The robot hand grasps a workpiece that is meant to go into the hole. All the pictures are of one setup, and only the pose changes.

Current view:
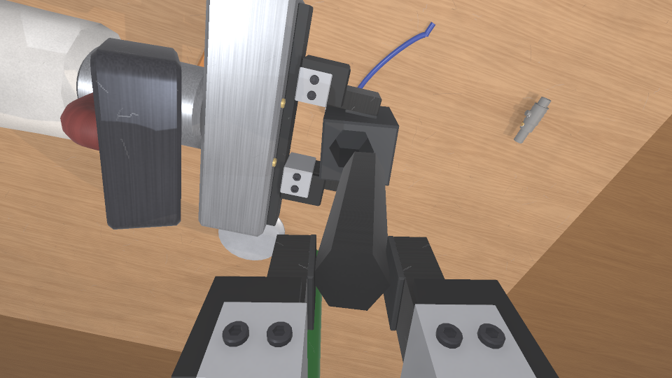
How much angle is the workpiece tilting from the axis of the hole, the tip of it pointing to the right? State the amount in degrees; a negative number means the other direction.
4.6
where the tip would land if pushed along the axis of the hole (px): [363, 163]
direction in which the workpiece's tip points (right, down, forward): [0.12, -0.38, 0.92]
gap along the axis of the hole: 8.9 mm

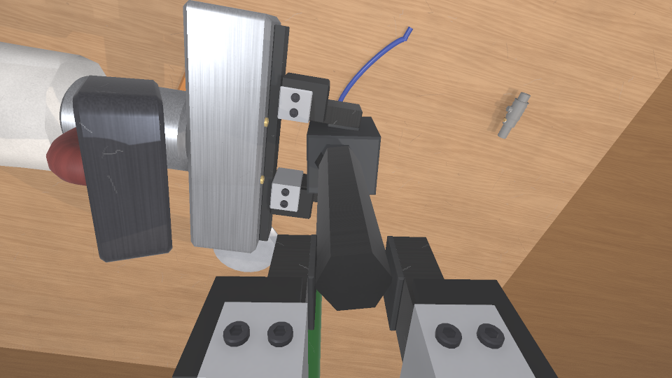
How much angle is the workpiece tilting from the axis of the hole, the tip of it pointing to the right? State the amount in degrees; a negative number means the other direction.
-1.0
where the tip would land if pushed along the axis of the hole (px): [338, 157]
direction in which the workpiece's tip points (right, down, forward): [-0.03, -0.42, 0.91]
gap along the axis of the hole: 9.4 mm

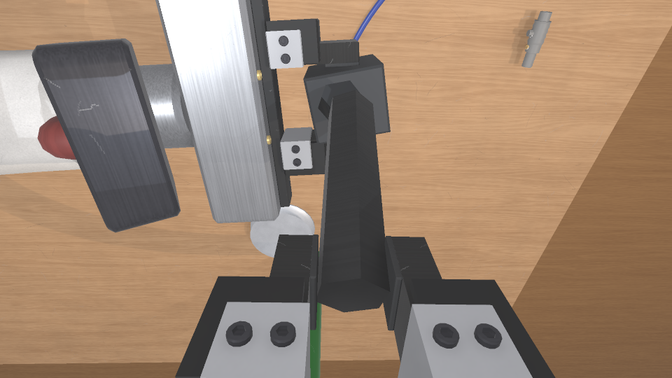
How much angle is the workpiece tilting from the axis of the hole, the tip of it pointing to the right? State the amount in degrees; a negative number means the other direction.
2.4
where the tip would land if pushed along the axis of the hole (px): [348, 102]
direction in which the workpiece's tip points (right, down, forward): [0.03, -0.73, 0.69]
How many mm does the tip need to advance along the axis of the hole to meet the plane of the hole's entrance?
Hard to tell from nearly end-on: roughly 1 to 19 mm. A side view would settle it.

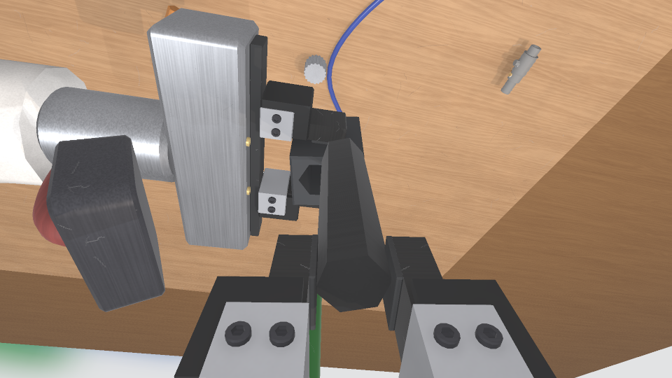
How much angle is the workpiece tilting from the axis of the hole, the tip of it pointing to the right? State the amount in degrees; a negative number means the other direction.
-0.2
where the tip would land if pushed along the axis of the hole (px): [342, 153]
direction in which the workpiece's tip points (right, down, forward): [-0.02, -0.47, 0.88]
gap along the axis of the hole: 3.1 mm

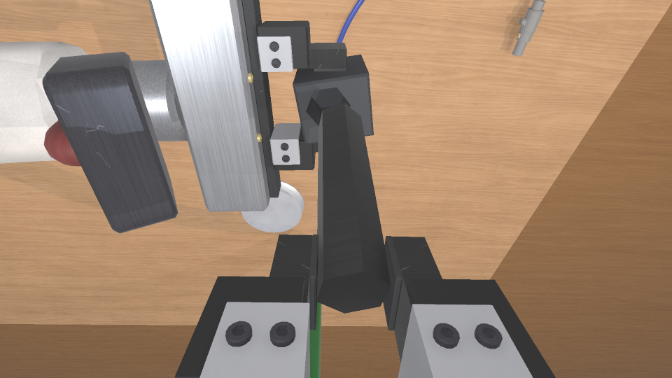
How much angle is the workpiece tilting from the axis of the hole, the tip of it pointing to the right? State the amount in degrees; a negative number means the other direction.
-0.3
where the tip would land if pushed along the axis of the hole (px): [338, 107]
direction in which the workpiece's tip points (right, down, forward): [-0.03, -0.66, 0.75]
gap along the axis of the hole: 22.3 mm

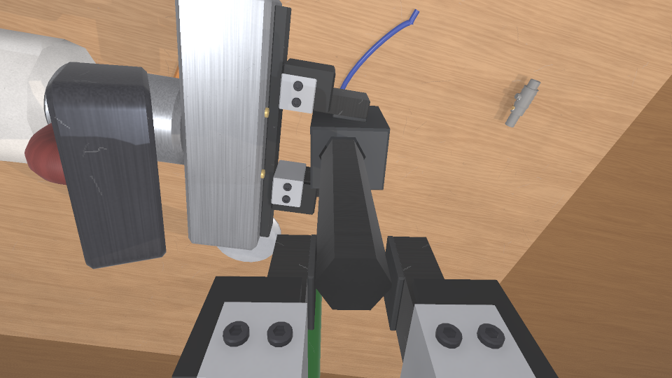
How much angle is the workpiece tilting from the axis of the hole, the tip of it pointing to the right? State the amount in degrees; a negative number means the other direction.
0.0
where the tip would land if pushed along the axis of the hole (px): [342, 156]
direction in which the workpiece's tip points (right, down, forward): [-0.02, -0.47, 0.88]
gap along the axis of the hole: 0.1 mm

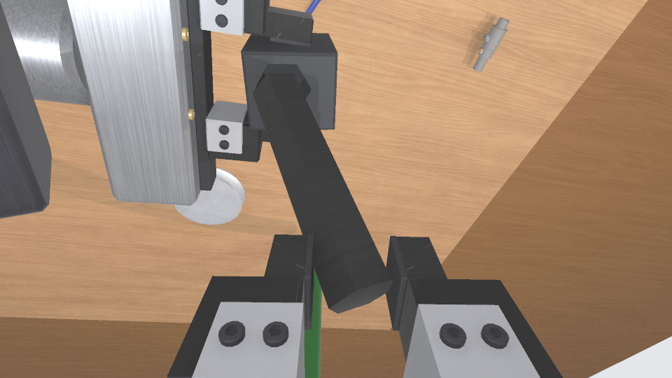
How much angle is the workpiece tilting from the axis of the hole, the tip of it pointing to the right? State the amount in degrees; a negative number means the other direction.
-19.0
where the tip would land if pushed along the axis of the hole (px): [278, 88]
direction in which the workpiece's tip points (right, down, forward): [-0.35, -0.78, 0.51]
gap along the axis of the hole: 4.6 mm

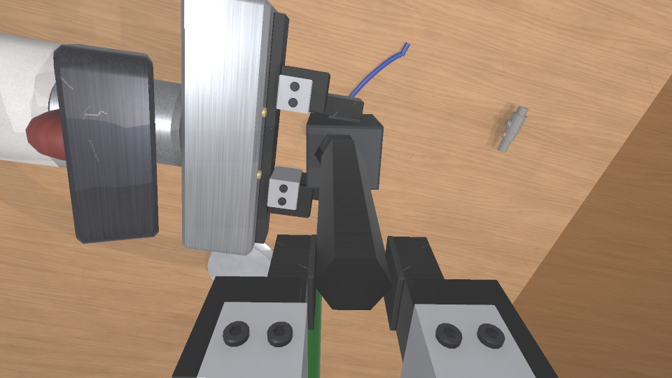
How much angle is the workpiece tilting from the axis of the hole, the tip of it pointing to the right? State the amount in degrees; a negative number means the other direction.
0.5
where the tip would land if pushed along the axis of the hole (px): [342, 154]
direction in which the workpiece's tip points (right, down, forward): [-0.02, -0.47, 0.88]
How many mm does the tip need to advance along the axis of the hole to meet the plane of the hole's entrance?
Hard to tell from nearly end-on: roughly 0 to 7 mm. A side view would settle it.
